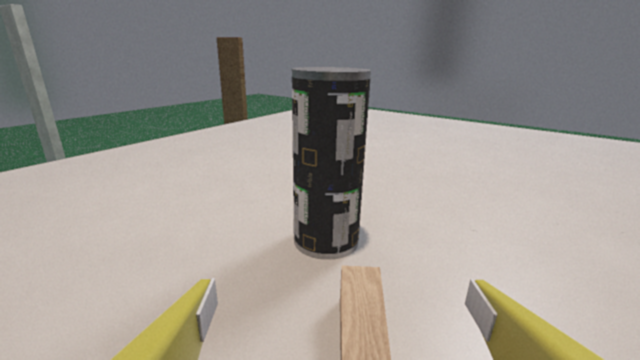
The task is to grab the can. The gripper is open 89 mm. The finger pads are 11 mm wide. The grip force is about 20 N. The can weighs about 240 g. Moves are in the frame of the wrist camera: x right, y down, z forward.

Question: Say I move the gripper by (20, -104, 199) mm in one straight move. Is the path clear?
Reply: No.

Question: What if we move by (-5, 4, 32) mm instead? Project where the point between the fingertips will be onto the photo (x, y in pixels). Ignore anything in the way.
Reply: (327, 275)
